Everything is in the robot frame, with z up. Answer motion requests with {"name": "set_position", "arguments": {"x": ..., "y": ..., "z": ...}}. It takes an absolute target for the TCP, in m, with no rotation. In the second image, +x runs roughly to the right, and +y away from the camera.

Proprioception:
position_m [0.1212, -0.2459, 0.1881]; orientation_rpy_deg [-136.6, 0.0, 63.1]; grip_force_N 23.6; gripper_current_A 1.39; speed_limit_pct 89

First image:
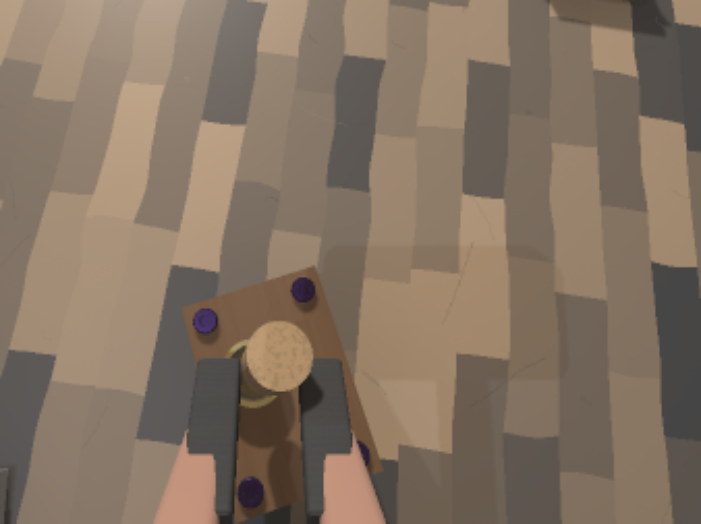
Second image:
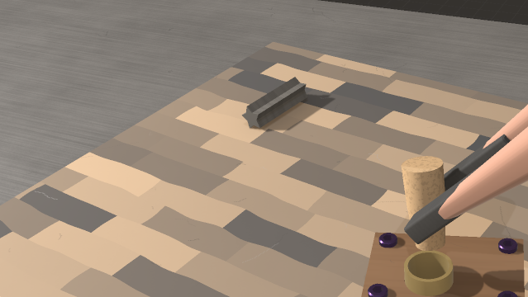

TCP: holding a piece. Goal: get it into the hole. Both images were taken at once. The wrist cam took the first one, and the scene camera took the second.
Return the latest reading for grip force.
23.6 N
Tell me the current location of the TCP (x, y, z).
[0.1212, -0.2459, 0.1881]
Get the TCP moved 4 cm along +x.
{"name": "set_position", "arguments": {"x": 0.1612, "y": -0.2459, "z": 0.1881}}
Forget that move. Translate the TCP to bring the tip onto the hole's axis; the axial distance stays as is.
{"name": "set_position", "arguments": {"x": 0.1202, "y": -0.2478, "z": 0.1881}}
